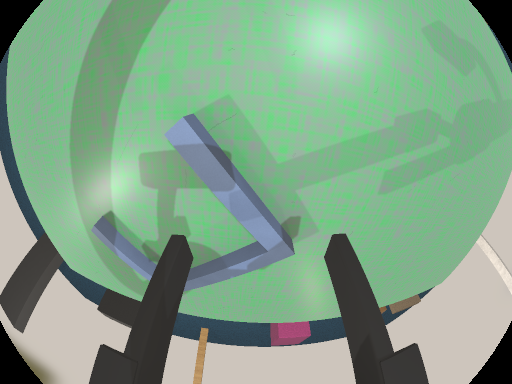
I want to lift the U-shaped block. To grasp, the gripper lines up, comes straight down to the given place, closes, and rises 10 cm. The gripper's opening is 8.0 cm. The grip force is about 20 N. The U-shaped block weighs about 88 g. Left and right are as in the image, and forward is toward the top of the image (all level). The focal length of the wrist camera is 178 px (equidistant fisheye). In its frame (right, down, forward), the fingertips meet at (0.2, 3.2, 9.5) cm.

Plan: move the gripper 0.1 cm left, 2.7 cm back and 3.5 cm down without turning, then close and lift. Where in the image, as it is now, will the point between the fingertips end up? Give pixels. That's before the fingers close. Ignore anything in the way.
(256, 239)

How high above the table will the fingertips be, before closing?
0.5 cm

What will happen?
It's held firmly, and lifts cleanly.

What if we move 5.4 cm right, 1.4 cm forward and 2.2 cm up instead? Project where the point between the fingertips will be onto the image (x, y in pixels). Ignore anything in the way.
(371, 258)

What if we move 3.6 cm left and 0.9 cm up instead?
(192, 259)

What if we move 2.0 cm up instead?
(258, 281)

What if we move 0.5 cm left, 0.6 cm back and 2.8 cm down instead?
(250, 225)
